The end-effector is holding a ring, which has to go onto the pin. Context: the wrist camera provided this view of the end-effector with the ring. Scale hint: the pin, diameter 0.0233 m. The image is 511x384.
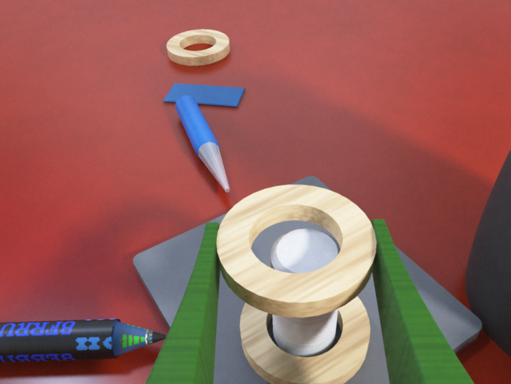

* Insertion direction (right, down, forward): [0.04, 0.75, 0.66]
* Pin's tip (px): [307, 250]
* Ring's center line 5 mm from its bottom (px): [295, 241]
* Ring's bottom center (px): [295, 252]
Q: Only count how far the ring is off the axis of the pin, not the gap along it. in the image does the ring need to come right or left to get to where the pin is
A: right
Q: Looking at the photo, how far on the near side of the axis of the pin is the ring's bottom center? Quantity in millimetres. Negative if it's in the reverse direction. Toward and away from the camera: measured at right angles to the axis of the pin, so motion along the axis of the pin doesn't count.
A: 2.4
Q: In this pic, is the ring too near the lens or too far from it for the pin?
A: Too near
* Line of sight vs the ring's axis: 41 degrees
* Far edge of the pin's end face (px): [307, 228]
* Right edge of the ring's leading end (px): [373, 255]
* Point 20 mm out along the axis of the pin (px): [308, 204]
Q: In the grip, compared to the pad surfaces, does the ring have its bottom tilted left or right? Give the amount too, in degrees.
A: 0 degrees
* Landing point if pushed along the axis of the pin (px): [295, 256]
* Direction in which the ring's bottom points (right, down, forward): [0.05, 0.75, 0.66]
